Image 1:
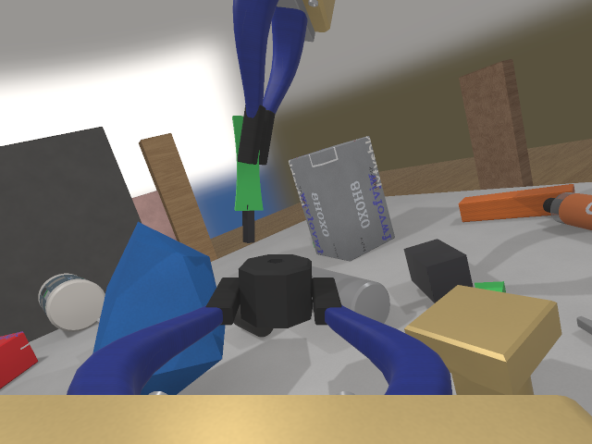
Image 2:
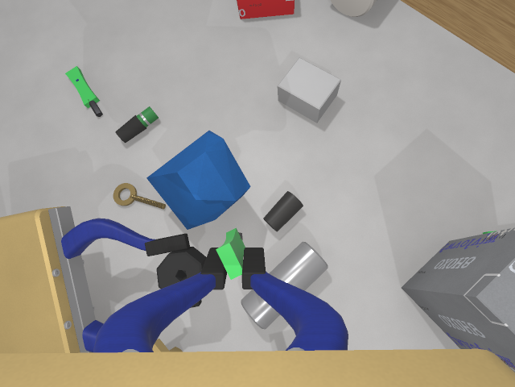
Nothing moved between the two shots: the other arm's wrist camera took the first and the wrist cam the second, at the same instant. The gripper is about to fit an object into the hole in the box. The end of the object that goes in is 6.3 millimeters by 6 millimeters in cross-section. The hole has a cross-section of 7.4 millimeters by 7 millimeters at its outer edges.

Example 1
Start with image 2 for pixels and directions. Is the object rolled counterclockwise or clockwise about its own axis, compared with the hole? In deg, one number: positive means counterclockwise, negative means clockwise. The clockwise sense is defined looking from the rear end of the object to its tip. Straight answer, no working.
-3
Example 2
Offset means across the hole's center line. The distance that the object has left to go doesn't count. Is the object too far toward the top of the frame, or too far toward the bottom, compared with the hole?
Too far toward the top
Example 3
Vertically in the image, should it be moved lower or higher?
Lower
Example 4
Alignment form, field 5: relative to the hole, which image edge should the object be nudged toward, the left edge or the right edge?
Left edge
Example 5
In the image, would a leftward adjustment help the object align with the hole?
Yes
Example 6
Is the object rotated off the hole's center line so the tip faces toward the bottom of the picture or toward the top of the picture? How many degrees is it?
Up, 2°
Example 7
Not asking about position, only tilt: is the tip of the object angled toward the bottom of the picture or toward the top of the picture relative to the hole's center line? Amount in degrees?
Up, 2°
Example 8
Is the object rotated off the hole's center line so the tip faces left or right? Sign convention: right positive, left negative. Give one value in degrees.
0
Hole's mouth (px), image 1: [275, 260]
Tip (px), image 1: [249, 242]
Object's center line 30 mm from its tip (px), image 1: [248, 183]
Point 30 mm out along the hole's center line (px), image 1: [273, 186]
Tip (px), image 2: [238, 236]
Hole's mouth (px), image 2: [181, 275]
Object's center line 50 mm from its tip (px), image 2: [232, 254]
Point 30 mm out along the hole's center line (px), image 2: [167, 290]
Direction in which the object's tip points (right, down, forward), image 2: [-0.02, -0.02, 1.00]
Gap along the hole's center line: 0.2 mm
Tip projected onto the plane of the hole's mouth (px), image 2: [238, 236]
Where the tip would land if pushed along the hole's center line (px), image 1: [249, 242]
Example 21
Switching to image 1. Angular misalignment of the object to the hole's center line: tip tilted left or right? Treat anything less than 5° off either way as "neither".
neither
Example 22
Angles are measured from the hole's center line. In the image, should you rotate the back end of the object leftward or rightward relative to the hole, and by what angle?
Leftward, 2°
